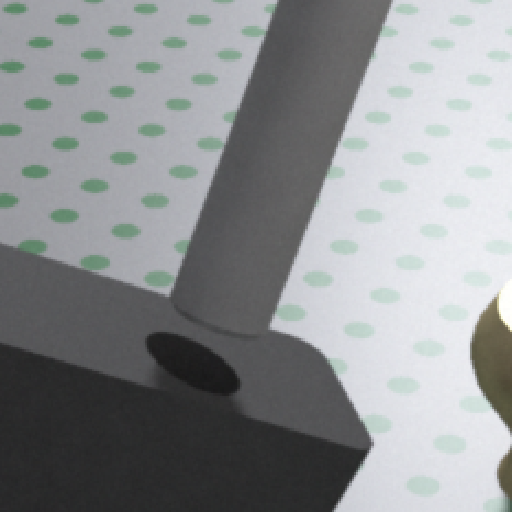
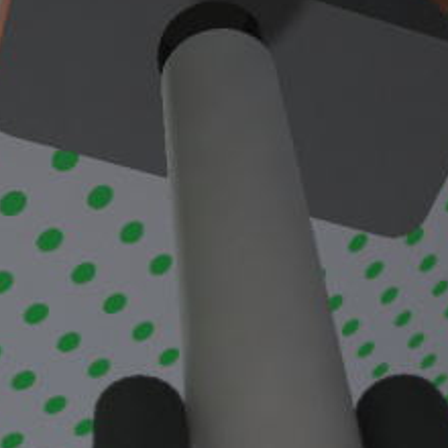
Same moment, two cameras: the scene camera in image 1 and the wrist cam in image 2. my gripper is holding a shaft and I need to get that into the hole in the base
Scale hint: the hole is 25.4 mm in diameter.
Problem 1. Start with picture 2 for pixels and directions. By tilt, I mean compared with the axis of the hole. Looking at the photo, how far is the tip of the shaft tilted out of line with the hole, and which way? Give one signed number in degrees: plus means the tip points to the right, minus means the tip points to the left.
3°
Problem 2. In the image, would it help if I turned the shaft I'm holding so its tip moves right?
No
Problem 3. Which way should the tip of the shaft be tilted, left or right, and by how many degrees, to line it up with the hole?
Left, 3 degrees
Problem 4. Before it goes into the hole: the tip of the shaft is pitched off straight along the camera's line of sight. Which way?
Toward the lens
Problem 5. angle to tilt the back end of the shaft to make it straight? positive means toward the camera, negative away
+11°
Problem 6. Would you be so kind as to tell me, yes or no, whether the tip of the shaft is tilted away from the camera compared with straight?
No
